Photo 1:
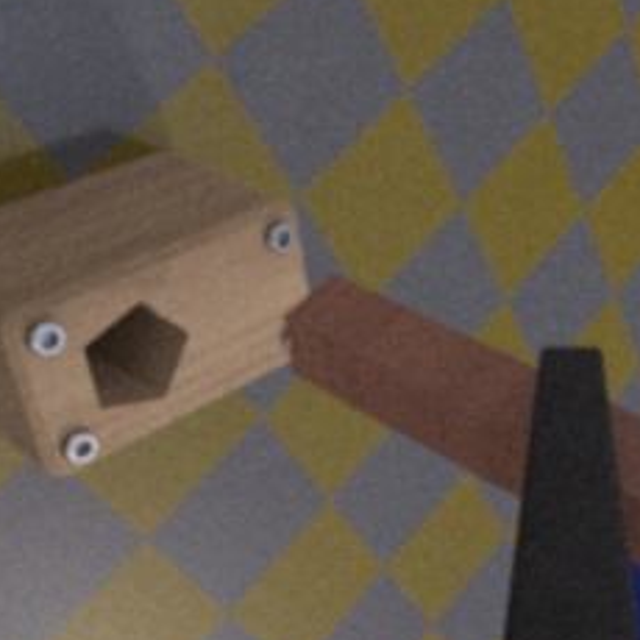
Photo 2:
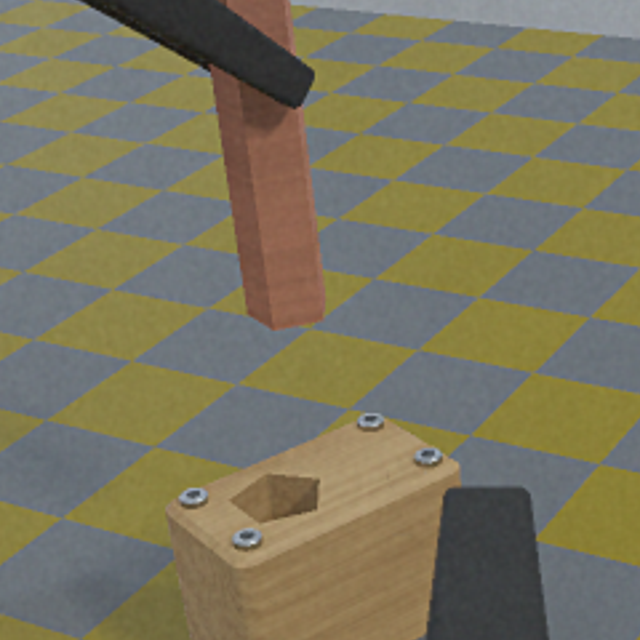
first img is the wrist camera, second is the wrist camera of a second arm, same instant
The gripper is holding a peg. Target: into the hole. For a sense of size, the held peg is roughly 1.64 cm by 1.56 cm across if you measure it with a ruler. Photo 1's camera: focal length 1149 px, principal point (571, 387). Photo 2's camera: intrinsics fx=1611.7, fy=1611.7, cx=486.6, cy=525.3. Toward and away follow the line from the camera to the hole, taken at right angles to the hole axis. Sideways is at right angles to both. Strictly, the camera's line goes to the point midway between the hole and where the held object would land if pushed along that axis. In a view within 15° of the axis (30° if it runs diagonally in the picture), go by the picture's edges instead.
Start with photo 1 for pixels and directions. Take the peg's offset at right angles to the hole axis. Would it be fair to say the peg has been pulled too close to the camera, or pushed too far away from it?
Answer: pushed
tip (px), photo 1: (325, 327)
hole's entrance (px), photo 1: (137, 358)
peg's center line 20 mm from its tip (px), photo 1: (415, 372)
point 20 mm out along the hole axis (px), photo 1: (208, 402)
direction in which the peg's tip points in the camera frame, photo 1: [-0.76, -0.36, 0.54]
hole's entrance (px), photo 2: (278, 497)
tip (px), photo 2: (290, 311)
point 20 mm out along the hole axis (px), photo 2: (265, 410)
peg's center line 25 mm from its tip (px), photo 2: (274, 193)
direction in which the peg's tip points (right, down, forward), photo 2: [0.06, 0.83, 0.55]
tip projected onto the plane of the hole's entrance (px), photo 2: (308, 450)
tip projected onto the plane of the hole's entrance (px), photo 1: (201, 264)
